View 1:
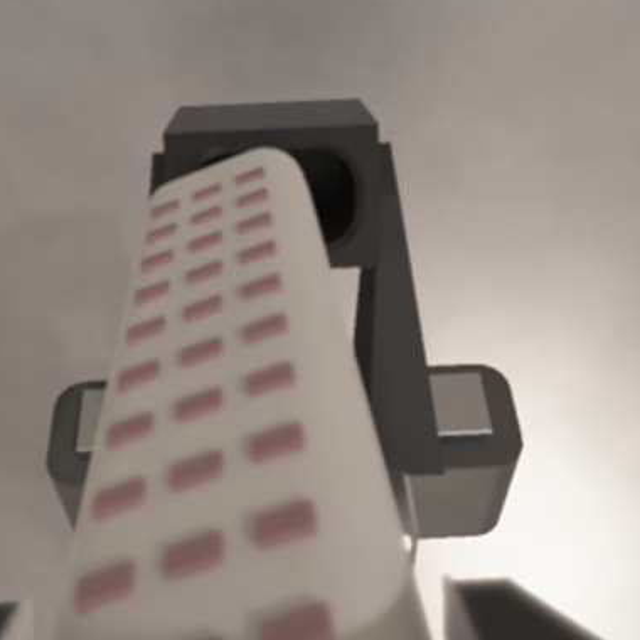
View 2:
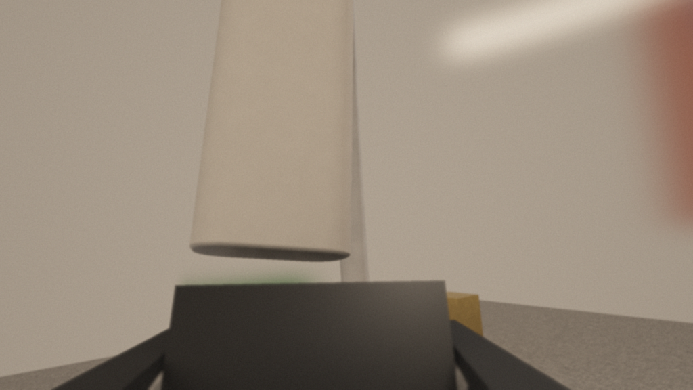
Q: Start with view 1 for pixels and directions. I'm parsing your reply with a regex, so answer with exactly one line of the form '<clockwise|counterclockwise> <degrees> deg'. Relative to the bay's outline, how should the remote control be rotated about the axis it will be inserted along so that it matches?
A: clockwise 19 deg
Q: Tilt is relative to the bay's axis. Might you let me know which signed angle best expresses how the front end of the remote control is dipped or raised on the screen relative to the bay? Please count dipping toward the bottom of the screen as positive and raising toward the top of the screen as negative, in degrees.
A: -5°
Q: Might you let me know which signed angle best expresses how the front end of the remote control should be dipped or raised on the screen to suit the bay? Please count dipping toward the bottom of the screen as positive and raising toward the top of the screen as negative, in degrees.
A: +5°
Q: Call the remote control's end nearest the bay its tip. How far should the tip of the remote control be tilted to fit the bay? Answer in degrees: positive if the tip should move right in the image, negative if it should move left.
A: +2°
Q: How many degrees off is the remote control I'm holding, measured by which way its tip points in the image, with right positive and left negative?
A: -2°
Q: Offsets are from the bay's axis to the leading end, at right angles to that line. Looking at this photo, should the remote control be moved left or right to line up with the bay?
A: It should be moved right.
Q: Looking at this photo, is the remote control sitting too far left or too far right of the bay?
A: It's sitting too far left.
